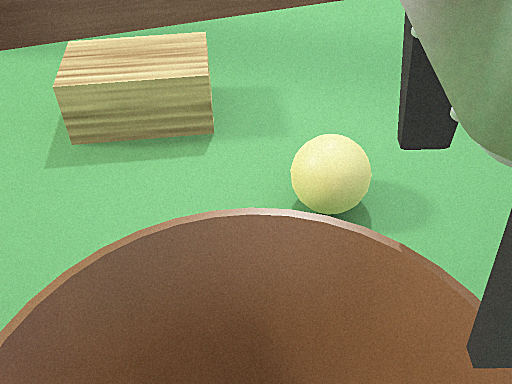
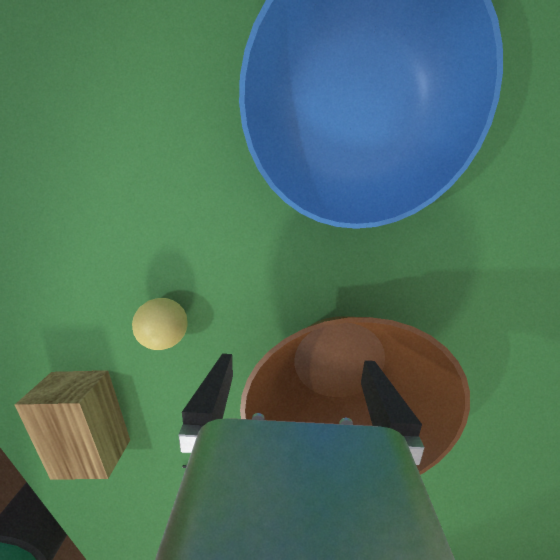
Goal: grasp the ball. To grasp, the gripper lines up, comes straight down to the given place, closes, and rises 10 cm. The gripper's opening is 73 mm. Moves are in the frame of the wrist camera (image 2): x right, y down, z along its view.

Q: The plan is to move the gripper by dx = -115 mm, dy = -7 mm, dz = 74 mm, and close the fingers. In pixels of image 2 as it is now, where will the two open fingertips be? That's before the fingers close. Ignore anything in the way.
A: (103, 331) and (193, 335)

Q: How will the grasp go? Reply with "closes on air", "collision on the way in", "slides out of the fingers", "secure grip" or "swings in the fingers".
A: secure grip
